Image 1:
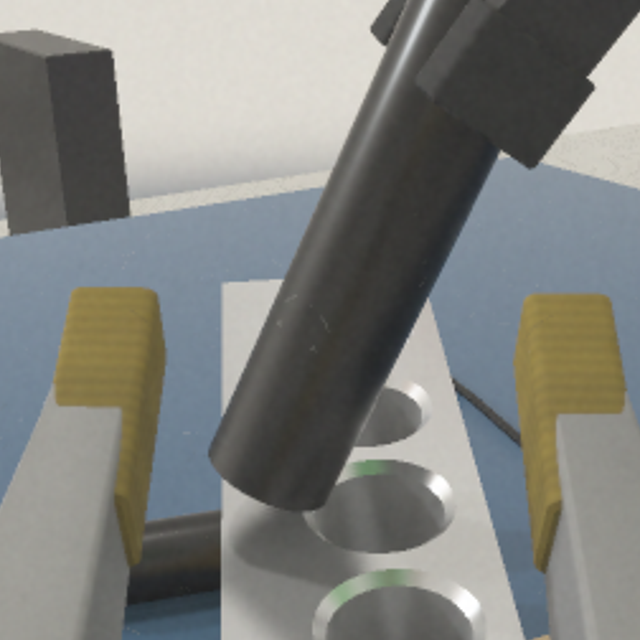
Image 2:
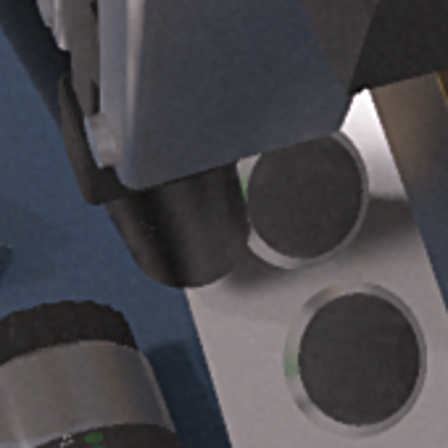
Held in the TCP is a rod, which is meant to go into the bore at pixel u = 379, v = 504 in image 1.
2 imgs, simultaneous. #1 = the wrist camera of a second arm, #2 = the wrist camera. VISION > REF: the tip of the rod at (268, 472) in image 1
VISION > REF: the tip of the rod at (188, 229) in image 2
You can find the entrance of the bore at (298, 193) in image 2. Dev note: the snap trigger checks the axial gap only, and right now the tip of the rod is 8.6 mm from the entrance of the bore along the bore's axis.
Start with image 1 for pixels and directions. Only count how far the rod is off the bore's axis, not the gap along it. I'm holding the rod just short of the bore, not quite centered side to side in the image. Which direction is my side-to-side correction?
Rightward.
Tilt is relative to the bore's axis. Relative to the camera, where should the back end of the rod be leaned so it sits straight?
Toward the camera
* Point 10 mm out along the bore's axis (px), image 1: (378, 458)
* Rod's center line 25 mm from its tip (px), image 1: (325, 351)
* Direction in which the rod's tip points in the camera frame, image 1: [-0.40, 0.83, 0.38]
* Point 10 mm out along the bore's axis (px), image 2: (273, 186)
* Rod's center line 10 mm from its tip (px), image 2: (180, 209)
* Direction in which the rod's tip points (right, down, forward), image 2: [0.22, 0.25, 0.94]
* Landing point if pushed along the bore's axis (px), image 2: (211, 232)
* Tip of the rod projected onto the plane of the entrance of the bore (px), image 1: (271, 511)
